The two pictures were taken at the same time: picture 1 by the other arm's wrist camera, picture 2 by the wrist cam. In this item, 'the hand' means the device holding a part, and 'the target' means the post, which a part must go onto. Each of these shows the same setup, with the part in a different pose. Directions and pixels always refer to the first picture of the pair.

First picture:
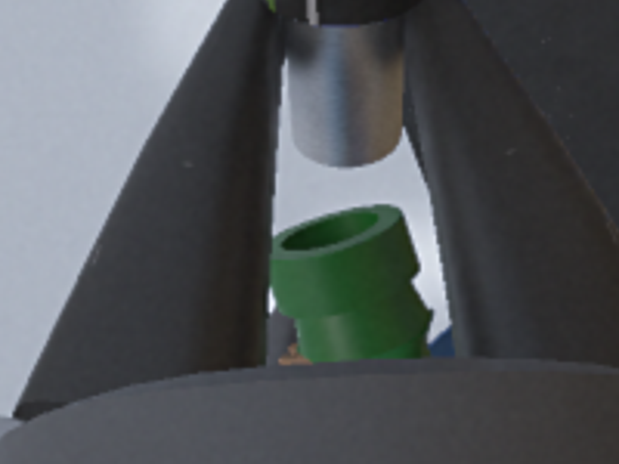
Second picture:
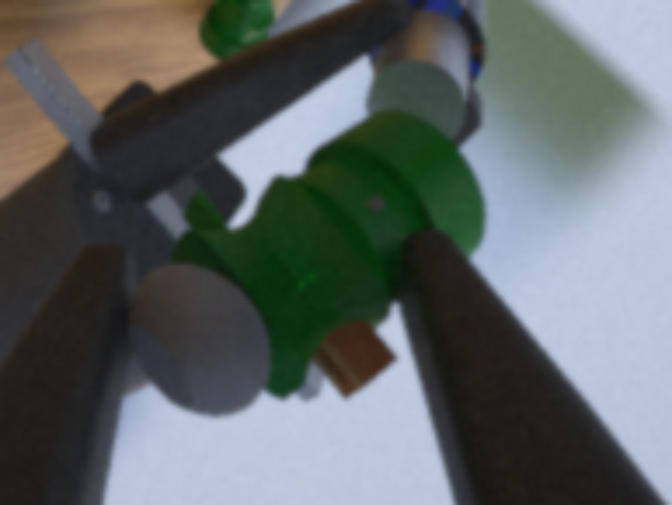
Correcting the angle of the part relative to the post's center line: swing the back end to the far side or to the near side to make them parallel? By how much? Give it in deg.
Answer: 31° to the far side

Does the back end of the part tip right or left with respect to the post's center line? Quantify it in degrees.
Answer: 15° right

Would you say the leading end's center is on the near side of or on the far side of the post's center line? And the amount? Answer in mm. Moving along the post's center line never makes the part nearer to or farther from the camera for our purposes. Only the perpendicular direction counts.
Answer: 0.3 mm to the near side

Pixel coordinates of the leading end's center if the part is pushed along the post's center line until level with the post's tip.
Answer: [323, 133]

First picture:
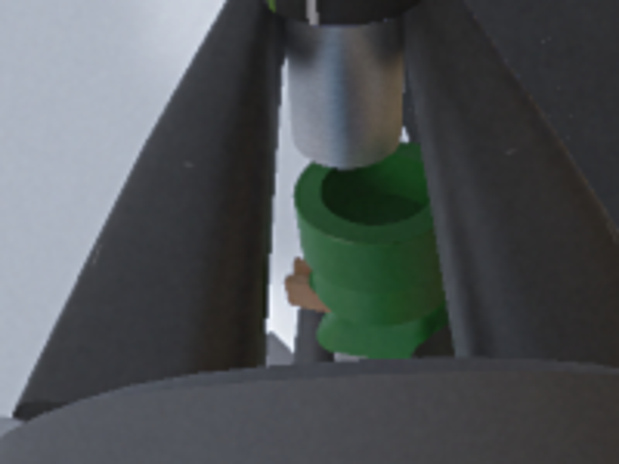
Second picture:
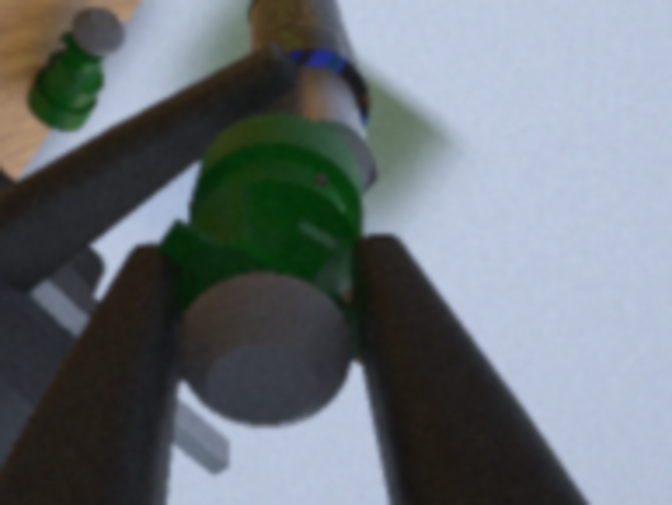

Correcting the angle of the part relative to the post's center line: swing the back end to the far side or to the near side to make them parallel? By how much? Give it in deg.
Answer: 3° to the far side

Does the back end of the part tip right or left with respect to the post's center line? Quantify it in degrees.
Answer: 3° right

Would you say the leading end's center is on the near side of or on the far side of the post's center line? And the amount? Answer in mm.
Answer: 6.0 mm to the near side

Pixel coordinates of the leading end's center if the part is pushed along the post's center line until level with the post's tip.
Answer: [377, 154]

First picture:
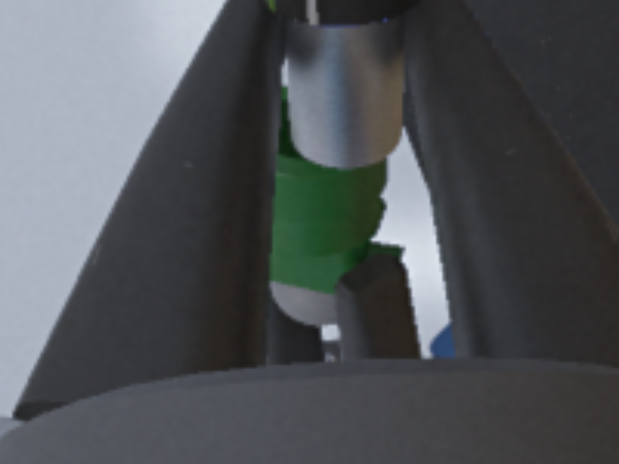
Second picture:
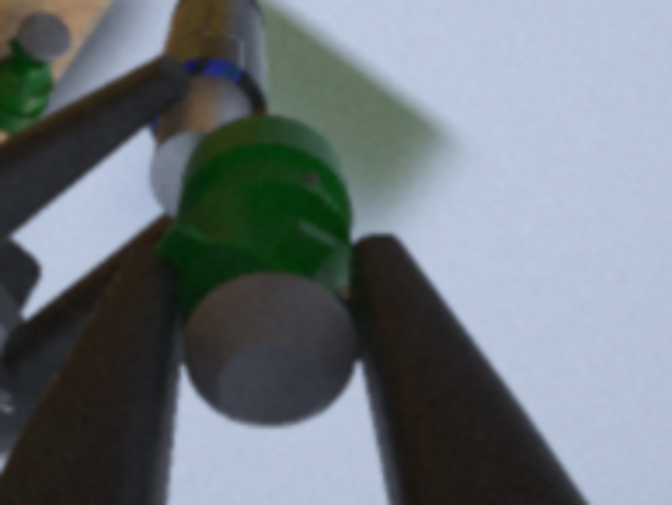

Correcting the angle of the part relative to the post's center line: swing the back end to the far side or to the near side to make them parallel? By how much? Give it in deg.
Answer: 0°

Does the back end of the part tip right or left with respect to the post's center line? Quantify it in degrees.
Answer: 0°

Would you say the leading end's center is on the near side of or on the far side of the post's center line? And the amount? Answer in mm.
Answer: 9.0 mm to the far side

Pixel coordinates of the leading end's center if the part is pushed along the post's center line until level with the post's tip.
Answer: [309, 100]

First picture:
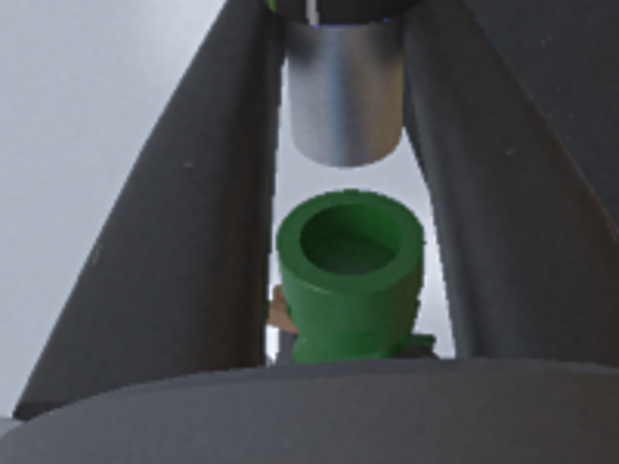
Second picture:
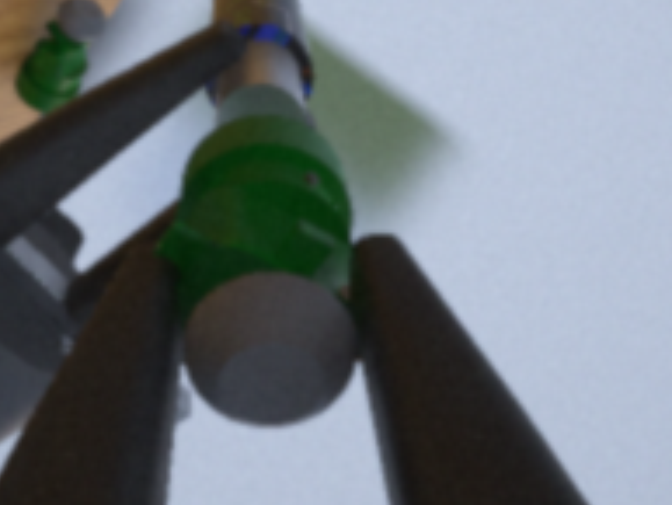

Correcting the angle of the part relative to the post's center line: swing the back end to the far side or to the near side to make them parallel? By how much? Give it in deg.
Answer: 0°

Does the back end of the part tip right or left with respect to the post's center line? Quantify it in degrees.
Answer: 0°

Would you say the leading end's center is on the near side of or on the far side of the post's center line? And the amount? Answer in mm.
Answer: 0.0 mm

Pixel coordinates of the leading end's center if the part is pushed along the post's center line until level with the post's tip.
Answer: [346, 131]
